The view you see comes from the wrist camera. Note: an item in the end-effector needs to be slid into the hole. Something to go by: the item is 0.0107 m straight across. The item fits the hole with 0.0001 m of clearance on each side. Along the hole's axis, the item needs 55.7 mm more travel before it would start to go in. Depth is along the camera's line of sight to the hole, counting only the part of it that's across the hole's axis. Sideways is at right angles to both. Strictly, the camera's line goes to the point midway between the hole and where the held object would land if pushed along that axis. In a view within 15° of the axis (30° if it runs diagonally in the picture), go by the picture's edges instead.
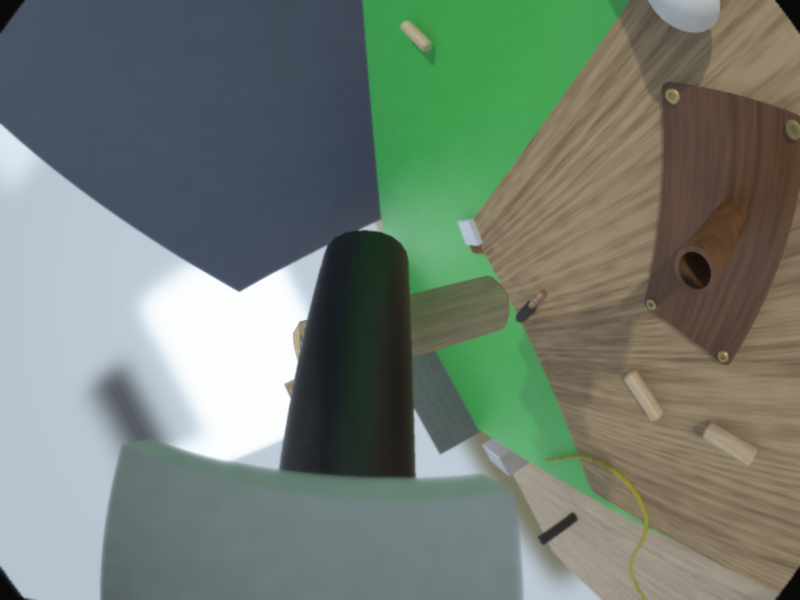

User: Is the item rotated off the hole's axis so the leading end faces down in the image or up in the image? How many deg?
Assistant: down, 10 degrees
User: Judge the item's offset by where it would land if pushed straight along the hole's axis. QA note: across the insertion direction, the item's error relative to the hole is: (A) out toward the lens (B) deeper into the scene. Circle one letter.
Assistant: B
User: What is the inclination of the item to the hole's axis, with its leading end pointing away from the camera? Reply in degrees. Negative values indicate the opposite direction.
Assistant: 10
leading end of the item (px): (498, 301)
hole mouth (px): (694, 270)
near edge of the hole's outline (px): (707, 261)
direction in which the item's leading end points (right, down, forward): [0.95, -0.23, 0.20]
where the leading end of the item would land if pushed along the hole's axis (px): (642, 211)
